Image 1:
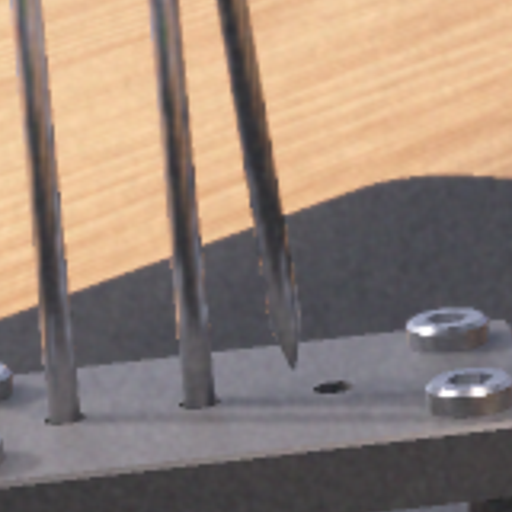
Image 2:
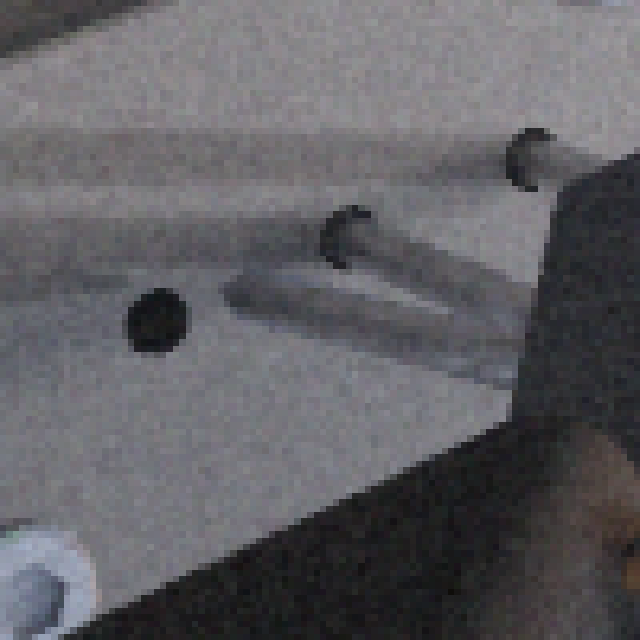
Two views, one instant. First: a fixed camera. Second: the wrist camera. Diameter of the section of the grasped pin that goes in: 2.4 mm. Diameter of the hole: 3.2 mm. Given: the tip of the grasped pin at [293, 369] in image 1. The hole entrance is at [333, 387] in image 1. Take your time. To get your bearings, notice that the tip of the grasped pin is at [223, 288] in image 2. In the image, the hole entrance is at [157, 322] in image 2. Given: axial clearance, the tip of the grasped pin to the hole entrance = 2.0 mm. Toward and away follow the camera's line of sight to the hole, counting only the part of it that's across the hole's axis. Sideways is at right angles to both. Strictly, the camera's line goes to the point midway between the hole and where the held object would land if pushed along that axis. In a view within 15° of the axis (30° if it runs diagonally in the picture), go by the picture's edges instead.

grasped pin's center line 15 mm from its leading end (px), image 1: [261, 179]
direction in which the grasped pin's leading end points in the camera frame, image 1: [0.15, 0.98, 0.12]
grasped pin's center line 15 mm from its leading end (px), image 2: [354, 320]
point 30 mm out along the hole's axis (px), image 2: [391, 457]
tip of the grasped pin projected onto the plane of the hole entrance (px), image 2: [209, 281]
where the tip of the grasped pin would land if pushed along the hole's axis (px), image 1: [295, 395]
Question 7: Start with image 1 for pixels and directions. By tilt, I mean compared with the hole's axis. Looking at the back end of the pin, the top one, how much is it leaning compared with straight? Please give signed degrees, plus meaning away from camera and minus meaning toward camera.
-2.7°
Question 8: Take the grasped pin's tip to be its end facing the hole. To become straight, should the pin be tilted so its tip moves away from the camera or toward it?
It should be tilted so its tip moves toward the camera.
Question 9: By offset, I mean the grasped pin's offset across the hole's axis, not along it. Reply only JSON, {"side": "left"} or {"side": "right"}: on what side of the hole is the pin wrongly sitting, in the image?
{"side": "left"}
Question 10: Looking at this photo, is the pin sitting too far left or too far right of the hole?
It's sitting too far left.
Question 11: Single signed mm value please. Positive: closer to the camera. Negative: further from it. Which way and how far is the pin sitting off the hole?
0.9
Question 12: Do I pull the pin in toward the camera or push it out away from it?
Push it out away from the camera, 0.9 mm.
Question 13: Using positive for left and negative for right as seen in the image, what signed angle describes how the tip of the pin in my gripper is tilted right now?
-4.2°
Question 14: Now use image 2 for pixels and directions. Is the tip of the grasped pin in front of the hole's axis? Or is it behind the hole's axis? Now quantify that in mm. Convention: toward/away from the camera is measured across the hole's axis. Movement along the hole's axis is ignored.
1.3 mm behind
